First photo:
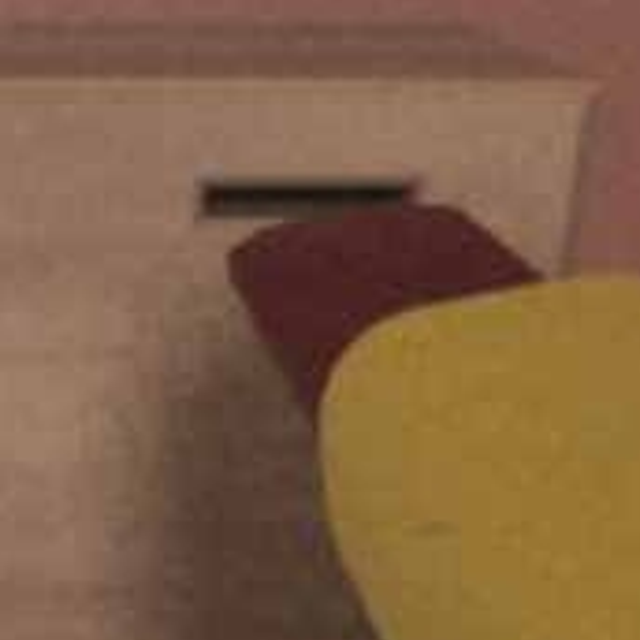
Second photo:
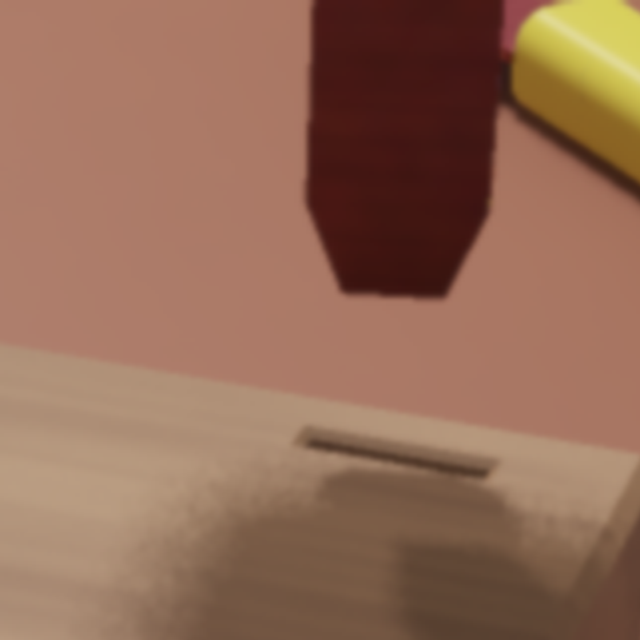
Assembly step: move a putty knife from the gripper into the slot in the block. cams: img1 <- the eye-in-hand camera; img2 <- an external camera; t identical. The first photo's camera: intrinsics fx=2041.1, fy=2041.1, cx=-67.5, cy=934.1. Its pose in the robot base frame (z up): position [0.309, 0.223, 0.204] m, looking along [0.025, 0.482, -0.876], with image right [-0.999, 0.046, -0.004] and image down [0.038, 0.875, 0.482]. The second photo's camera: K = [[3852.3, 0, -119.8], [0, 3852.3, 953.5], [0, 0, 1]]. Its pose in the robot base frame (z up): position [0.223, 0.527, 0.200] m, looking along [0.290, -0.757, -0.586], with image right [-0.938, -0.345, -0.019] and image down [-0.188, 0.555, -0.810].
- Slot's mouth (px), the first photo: (311, 204)
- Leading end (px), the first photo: (323, 220)
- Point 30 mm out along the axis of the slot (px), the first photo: (390, 288)
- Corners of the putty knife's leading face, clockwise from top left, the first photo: (260, 227), (385, 201), (386, 213), (262, 239)
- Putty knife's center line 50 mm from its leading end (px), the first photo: (487, 413)
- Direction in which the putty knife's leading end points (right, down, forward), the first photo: [0.02, -0.48, 0.88]
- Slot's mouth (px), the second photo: (396, 452)
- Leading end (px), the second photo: (393, 295)
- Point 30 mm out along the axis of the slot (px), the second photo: (419, 111)
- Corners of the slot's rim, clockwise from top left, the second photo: (310, 430), (492, 462), (484, 475), (301, 443)
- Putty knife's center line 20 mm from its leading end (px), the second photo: (405, 60)
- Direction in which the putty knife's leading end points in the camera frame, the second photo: [0.03, 0.81, 0.58]
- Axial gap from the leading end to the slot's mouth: 13.4 mm
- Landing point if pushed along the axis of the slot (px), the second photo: (383, 443)
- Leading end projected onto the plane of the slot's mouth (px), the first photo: (293, 188)
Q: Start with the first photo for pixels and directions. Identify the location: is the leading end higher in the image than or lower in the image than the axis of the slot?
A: Higher
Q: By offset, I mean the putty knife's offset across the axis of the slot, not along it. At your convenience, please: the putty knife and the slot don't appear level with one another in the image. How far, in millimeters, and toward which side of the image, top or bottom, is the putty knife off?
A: Toward the top, 1.2 mm
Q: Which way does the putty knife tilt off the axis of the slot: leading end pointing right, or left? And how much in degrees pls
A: Right, 1°
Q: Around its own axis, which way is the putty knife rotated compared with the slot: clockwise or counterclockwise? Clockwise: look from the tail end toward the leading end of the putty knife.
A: Counterclockwise
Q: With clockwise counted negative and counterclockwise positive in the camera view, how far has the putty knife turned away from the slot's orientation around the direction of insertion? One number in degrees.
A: +12°
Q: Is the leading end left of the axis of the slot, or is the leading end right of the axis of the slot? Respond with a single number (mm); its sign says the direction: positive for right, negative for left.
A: -1.4
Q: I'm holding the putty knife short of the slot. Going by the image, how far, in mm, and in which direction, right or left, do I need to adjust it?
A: 1.4 mm, right
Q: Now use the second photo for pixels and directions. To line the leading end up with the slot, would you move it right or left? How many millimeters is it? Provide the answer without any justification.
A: Right, 1.1 mm
